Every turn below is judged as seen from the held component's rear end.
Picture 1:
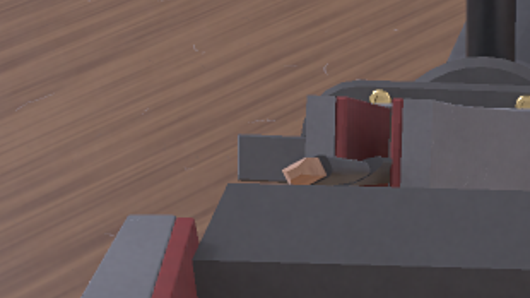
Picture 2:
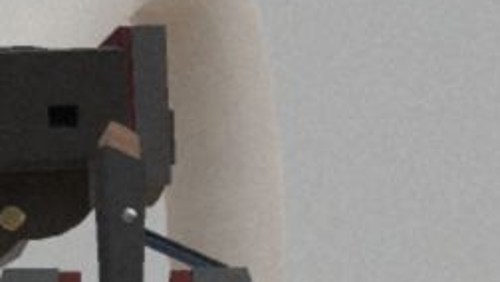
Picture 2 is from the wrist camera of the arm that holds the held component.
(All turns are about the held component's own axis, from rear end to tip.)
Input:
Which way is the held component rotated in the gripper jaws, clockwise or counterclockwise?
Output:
clockwise

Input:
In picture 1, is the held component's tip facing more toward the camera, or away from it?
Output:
toward

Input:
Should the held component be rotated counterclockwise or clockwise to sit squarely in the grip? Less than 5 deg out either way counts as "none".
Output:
counterclockwise
